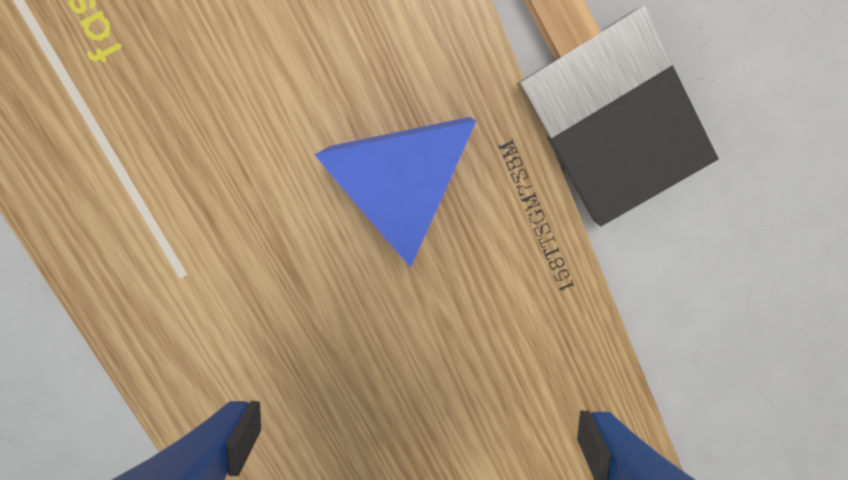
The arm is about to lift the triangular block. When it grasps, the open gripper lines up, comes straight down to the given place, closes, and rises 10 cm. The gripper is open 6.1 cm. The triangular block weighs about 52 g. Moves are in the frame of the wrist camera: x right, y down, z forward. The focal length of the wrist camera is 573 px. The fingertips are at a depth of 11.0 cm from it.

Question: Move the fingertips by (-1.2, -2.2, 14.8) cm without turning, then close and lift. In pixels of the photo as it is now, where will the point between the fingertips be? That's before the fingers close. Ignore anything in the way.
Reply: (396, 267)

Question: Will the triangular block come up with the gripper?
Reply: No

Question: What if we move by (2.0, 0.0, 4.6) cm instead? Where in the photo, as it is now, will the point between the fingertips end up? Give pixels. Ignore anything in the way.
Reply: (492, 366)

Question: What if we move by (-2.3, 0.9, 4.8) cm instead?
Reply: (338, 399)

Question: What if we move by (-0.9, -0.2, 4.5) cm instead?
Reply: (388, 361)

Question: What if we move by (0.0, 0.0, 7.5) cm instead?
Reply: (421, 347)

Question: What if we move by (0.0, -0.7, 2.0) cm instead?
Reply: (420, 360)
